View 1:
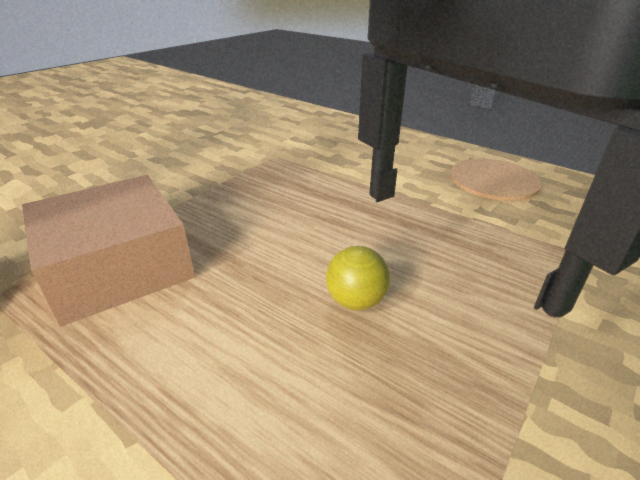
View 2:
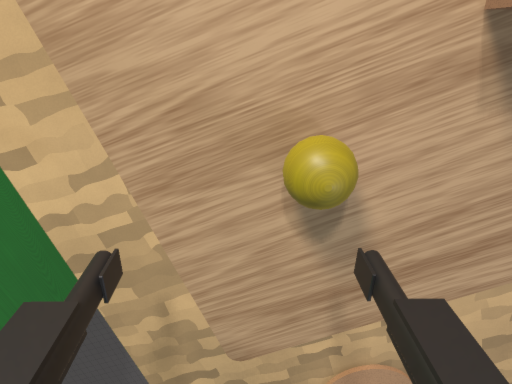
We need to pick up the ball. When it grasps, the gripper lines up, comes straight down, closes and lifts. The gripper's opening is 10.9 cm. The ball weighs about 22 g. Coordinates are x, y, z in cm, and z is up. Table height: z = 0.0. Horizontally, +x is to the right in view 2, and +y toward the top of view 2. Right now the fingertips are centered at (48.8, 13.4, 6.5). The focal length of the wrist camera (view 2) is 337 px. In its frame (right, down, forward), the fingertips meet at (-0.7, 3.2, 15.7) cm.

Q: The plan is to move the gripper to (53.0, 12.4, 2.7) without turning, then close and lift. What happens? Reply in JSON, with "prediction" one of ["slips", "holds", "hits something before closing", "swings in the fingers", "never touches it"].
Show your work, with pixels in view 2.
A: Open fingertips: (218, 233) and (403, 233)
Their height above the table: 2.7 cm
Way in: clear.
Between the pads: nothing. They close 0.9 cm to the side of it.
Answer: {"prediction": "never touches it"}

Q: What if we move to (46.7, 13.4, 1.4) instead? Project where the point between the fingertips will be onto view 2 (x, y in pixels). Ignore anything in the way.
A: (205, 210)

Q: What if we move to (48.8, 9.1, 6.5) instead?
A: (241, 328)

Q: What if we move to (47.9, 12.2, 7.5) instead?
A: (220, 296)

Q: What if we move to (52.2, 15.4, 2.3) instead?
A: (301, 183)
